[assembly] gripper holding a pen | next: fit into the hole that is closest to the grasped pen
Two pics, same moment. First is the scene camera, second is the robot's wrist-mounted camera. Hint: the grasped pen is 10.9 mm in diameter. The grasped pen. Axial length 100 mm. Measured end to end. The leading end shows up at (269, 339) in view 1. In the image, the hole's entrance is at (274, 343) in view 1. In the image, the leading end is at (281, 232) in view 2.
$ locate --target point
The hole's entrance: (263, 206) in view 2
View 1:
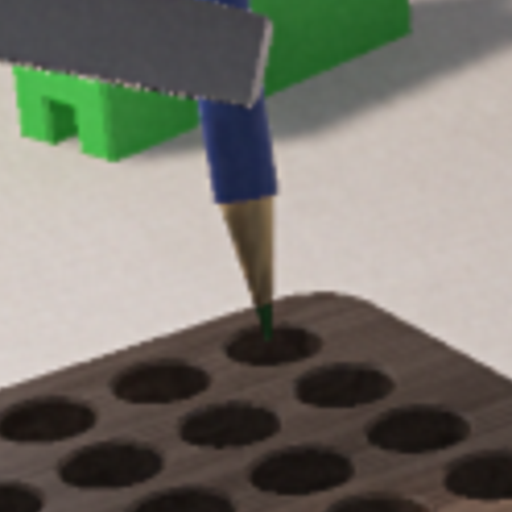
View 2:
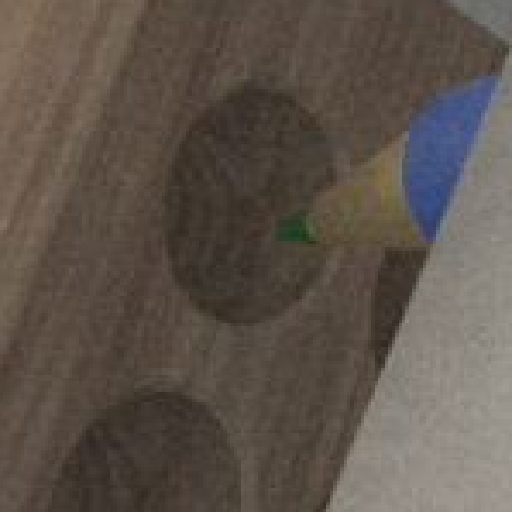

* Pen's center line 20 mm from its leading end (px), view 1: (249, 216)
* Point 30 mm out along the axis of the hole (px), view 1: (257, 171)
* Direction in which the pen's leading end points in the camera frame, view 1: [0.16, 0.98, 0.09]
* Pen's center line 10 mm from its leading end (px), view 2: (361, 209)
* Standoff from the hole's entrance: 1.6 mm
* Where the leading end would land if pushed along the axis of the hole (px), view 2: (265, 231)
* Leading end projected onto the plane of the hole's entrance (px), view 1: (269, 347)
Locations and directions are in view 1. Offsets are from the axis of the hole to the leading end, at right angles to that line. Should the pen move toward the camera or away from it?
away
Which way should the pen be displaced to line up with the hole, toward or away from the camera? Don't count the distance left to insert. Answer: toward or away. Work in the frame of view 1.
away
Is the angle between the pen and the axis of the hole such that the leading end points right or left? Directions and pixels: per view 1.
Right
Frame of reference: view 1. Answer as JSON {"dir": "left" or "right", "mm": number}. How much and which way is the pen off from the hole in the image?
{"dir": "left", "mm": 0.8}
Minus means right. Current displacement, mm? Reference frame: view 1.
0.8 mm
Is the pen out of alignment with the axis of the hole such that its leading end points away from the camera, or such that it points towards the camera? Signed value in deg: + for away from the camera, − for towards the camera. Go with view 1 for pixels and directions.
-17
